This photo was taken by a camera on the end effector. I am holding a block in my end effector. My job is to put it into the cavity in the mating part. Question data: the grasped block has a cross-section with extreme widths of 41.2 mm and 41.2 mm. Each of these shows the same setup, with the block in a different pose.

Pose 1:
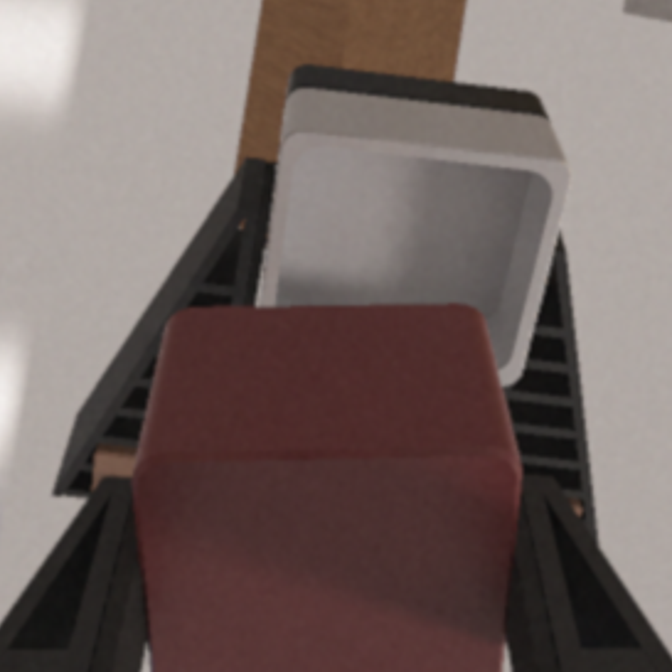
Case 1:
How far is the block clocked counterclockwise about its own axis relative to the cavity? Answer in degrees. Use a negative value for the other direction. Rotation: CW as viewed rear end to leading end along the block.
7

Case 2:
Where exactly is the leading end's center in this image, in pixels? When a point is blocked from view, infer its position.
[326, 425]

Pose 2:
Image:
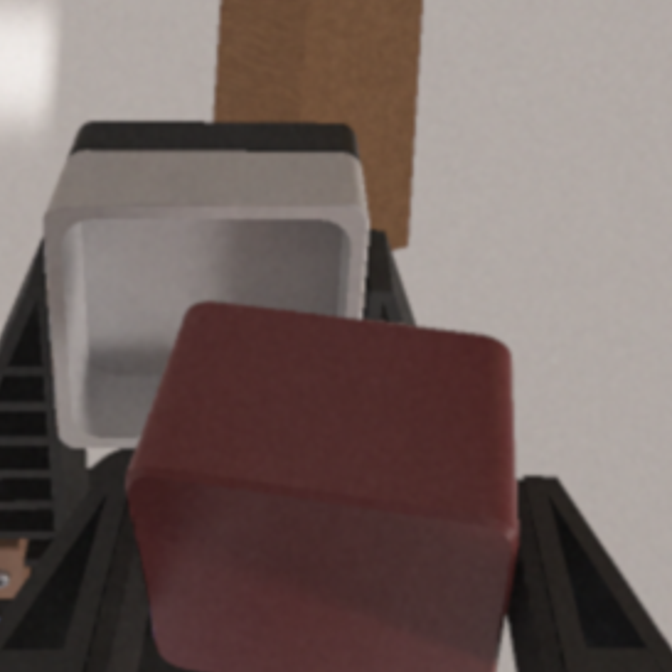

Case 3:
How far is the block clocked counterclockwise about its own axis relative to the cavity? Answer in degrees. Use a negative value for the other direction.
3

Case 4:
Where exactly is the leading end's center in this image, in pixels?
[345, 418]

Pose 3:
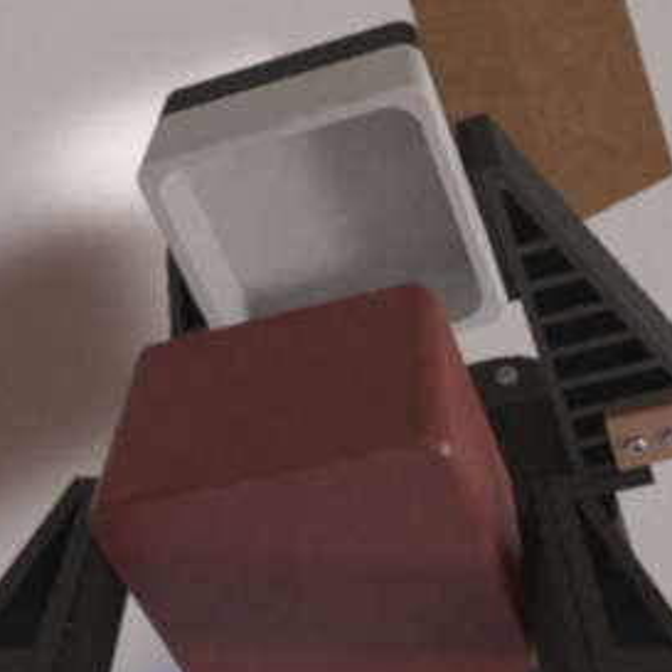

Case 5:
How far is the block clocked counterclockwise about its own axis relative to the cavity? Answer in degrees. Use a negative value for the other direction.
0

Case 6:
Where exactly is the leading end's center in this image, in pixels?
[328, 422]

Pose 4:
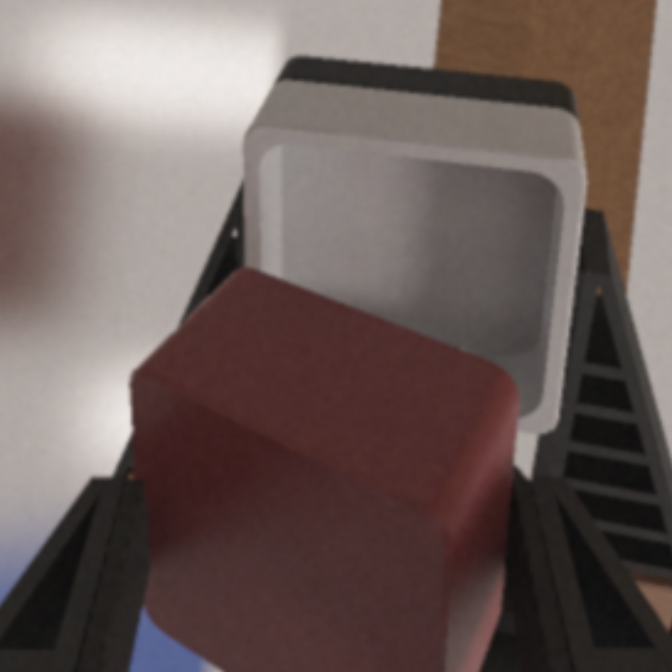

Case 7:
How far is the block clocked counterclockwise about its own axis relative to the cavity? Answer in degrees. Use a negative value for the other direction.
1

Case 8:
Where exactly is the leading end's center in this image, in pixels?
[362, 437]

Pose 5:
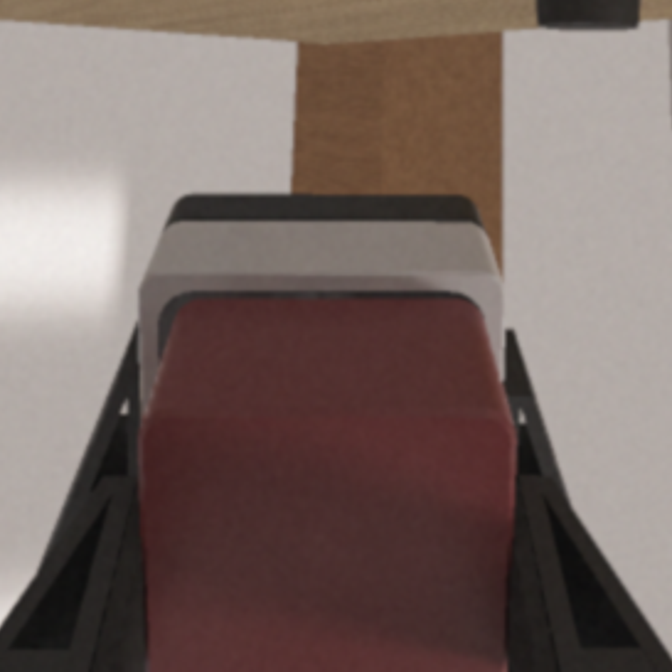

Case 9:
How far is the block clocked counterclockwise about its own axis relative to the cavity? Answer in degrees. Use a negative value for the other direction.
0

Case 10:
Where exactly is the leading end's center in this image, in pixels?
[329, 435]

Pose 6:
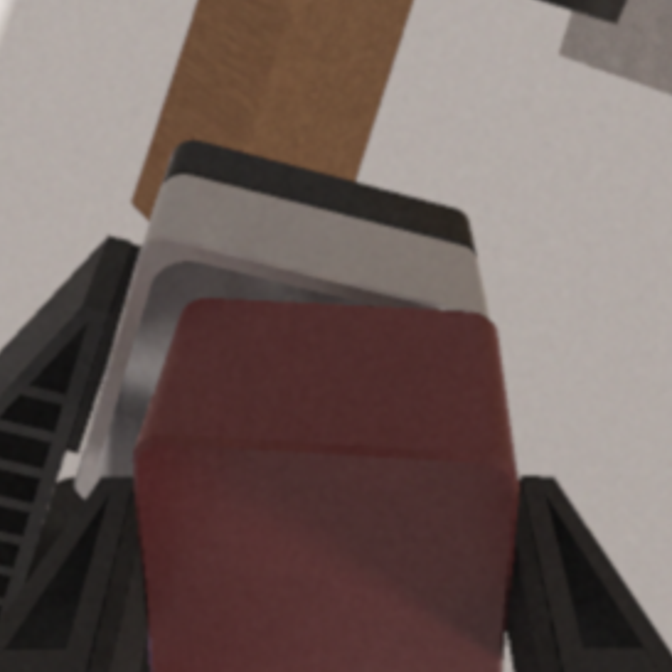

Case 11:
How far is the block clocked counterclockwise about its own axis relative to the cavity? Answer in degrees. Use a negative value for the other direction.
17

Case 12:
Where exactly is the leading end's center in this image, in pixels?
[337, 426]

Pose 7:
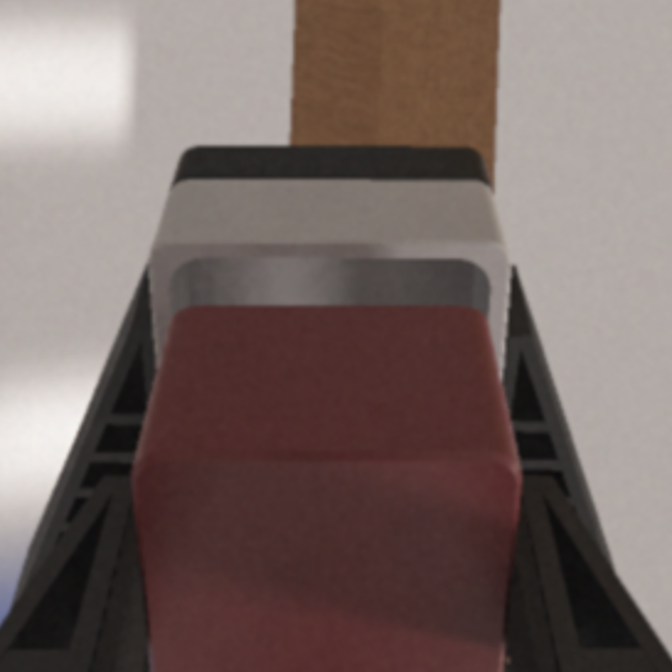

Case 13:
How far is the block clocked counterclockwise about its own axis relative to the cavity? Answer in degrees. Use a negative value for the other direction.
0

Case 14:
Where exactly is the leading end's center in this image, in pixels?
[329, 425]

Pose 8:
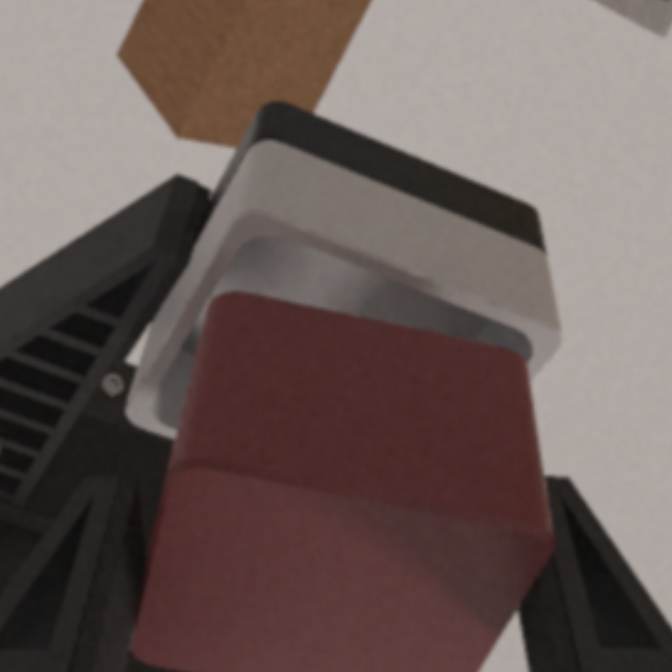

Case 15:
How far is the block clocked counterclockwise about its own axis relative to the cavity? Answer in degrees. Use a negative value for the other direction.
12

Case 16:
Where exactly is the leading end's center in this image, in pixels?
[338, 419]
